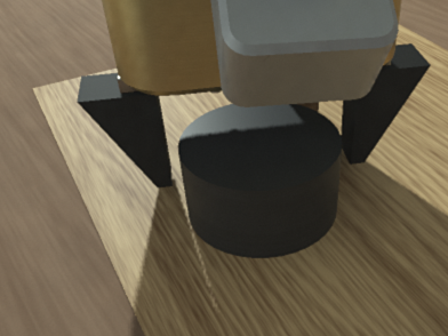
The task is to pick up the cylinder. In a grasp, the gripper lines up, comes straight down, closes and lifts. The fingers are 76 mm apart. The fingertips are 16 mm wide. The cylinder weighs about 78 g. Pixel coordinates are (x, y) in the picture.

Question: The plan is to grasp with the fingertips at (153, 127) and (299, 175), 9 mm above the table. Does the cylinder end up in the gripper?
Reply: No
